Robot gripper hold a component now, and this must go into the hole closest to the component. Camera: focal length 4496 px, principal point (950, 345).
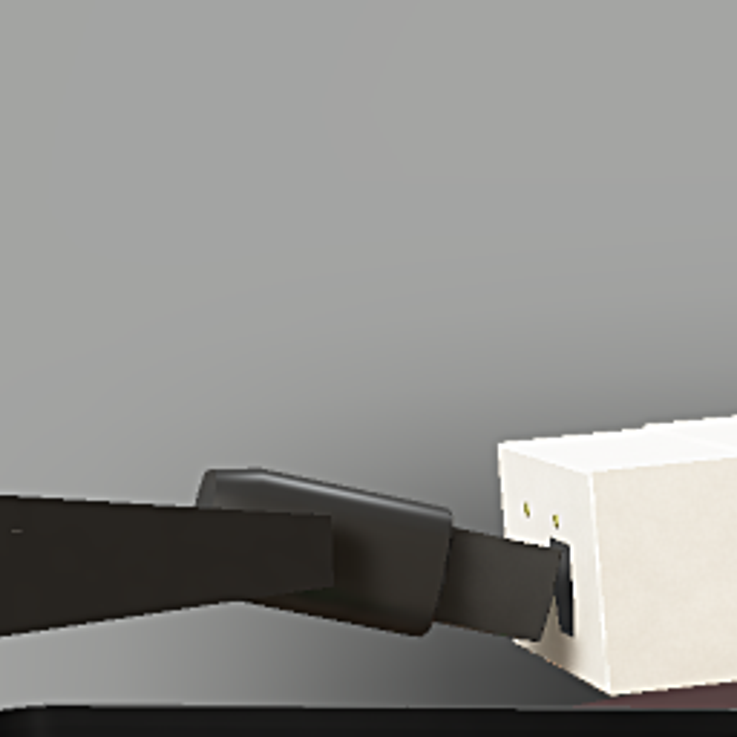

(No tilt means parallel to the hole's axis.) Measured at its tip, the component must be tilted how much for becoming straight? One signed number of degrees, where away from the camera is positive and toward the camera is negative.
-3°
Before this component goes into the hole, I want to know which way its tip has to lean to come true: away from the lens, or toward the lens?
Toward the lens
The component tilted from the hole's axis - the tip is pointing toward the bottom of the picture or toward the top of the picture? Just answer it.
down
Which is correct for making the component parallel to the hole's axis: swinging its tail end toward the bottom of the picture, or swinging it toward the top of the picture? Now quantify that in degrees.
17° down
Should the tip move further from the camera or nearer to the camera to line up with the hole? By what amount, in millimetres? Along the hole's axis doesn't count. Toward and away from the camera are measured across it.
Unclear from this view: probably between 1 mm nearer and 10 mm further. A closer look or another angle would help.
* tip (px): (542, 595)
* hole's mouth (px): (563, 587)
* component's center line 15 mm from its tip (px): (439, 574)
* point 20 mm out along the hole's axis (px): (423, 602)
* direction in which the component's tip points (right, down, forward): [0.93, 0.21, 0.28]
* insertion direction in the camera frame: [0.96, -0.09, 0.26]
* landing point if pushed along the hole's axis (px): (568, 593)
